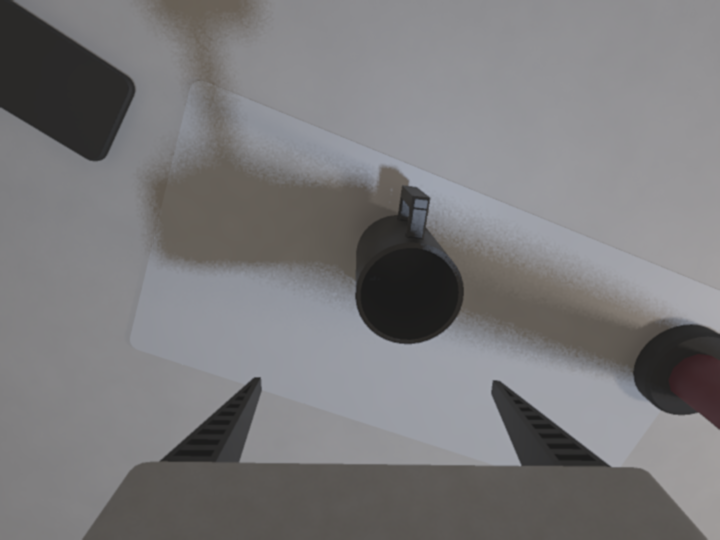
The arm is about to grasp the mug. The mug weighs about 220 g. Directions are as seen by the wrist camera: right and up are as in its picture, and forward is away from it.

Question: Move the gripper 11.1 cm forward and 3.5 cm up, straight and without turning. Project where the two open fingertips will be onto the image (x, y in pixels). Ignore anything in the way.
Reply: (298, 292) and (441, 294)

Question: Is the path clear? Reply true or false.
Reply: false

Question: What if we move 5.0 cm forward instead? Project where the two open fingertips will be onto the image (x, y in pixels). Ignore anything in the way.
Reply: (282, 359) and (463, 361)

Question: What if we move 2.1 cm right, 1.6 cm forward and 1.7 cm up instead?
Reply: (311, 340) and (522, 343)
